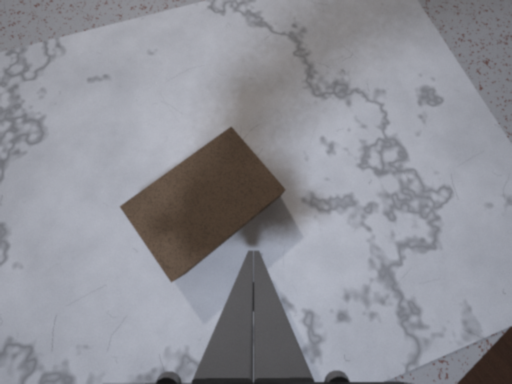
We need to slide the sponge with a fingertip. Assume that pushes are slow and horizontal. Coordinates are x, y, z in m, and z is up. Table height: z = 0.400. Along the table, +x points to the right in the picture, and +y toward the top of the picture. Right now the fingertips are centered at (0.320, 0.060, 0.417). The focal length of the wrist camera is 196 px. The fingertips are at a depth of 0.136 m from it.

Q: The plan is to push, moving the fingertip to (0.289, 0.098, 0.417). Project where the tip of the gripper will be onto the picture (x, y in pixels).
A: (210, 202)

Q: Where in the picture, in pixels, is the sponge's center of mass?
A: (208, 201)

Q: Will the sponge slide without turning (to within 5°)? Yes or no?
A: Yes

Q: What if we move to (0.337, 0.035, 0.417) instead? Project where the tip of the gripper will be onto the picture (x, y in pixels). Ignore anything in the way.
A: (278, 295)
